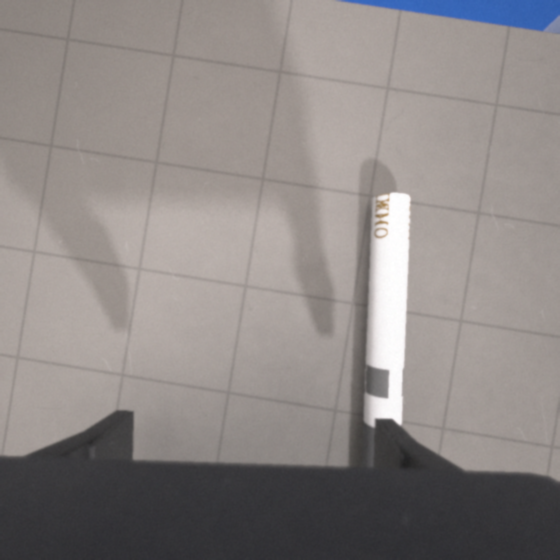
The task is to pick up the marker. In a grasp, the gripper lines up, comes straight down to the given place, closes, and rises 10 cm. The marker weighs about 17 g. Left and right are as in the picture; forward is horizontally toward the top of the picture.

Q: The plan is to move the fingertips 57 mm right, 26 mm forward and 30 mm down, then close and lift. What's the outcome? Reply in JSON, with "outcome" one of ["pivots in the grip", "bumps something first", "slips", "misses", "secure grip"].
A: {"outcome": "secure grip"}
